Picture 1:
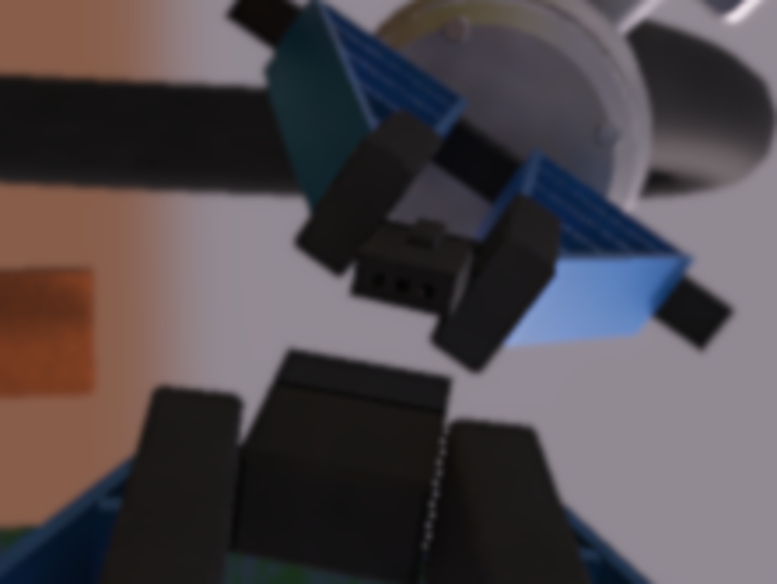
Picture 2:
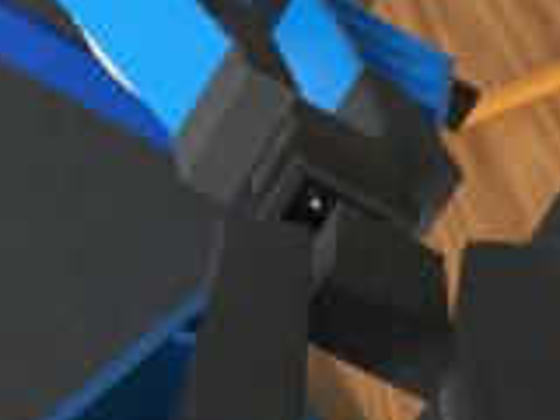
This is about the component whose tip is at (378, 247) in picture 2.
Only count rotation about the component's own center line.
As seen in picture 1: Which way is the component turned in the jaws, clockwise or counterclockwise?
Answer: counterclockwise

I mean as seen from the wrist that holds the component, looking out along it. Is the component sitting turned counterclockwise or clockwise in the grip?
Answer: clockwise

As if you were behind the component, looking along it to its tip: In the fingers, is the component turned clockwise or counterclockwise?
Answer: clockwise

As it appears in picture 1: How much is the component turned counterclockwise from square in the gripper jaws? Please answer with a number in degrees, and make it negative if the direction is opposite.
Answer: +24
